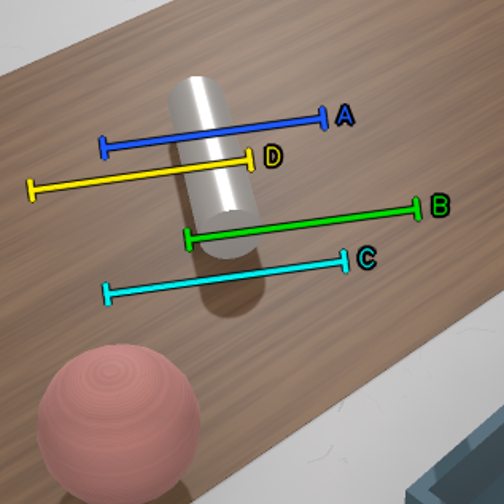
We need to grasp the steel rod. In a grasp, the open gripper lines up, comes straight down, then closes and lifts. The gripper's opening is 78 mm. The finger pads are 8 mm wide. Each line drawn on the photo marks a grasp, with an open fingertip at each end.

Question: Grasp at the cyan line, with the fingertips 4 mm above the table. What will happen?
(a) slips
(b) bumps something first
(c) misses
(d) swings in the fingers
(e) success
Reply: c
